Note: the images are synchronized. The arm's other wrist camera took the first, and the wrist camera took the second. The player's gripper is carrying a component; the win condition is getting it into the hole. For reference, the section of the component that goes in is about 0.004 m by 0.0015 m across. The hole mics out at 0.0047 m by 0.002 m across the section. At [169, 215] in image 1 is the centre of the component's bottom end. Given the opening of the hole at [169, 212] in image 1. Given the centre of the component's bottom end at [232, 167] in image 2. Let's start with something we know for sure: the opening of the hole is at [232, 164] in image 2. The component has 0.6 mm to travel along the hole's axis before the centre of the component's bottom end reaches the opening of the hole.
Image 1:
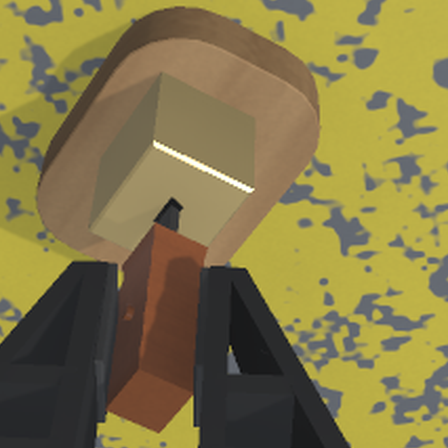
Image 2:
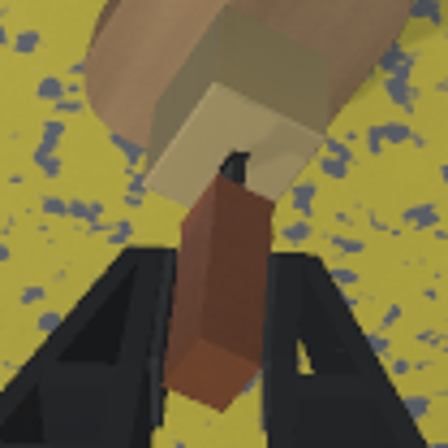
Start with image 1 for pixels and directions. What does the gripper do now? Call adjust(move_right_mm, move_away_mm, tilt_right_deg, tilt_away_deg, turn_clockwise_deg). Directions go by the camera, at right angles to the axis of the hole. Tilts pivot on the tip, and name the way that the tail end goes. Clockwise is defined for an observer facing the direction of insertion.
adjust(0.0, 0.0, 0, 0, 0)

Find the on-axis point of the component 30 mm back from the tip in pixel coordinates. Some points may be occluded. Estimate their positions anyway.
[149, 395]

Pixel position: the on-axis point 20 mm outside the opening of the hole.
[158, 325]

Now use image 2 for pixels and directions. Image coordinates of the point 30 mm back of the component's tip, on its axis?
[212, 369]

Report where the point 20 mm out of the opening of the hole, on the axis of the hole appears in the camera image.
[219, 291]

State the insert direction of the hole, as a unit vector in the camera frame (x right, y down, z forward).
[0.05, -0.55, 0.83]

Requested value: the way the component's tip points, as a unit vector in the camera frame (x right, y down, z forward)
[0.04, -0.55, 0.84]

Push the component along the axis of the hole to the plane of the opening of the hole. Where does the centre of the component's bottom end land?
[232, 164]

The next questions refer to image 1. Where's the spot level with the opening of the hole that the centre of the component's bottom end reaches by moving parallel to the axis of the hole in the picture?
[169, 212]
